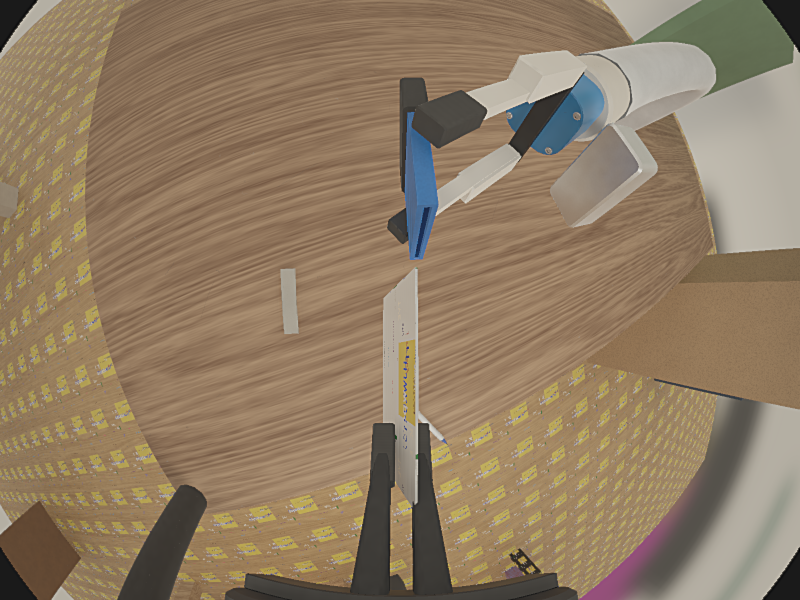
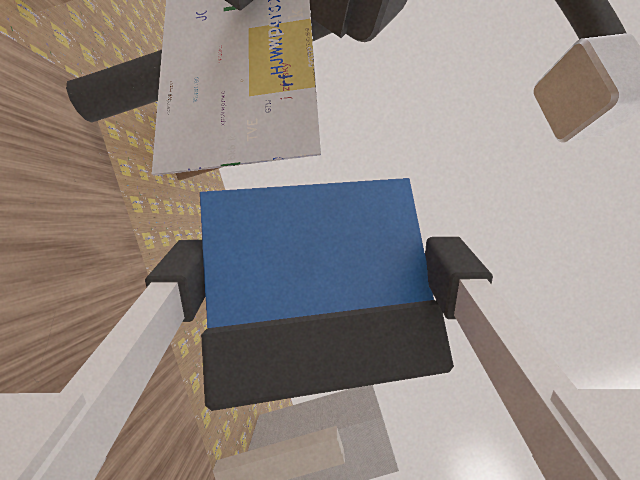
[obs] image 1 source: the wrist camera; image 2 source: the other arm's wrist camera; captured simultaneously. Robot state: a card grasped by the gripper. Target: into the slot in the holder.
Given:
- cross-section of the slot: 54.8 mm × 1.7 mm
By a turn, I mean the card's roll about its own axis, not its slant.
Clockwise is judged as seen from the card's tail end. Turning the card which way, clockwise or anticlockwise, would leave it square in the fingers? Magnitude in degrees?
15 degrees anticlockwise

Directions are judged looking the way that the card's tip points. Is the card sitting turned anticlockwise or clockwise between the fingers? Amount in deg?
15 degrees clockwise
